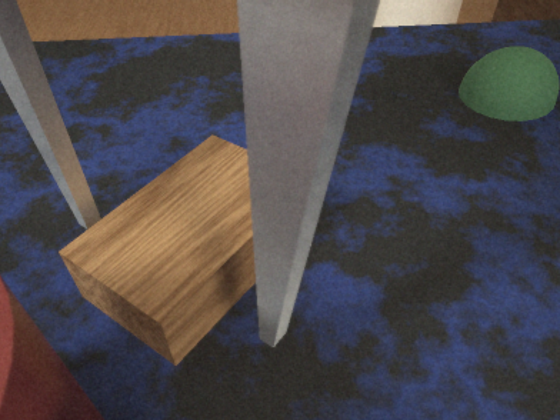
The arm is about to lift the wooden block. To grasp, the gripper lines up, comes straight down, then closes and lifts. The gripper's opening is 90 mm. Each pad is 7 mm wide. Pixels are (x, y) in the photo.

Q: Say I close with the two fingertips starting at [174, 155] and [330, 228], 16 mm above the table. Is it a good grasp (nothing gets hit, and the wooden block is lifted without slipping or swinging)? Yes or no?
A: Yes
